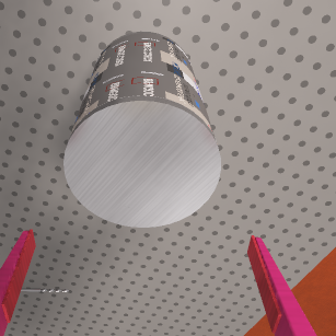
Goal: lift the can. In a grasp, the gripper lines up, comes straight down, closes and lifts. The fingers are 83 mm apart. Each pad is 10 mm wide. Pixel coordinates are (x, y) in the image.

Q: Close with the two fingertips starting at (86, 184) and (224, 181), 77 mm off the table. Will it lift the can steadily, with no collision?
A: No
